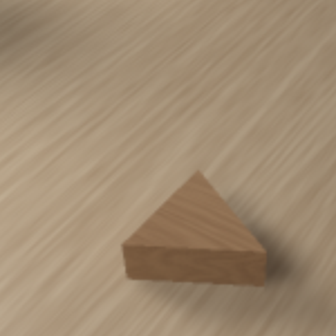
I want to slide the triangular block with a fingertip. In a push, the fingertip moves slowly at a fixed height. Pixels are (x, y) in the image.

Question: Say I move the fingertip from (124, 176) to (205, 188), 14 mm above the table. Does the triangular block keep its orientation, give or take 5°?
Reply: No.
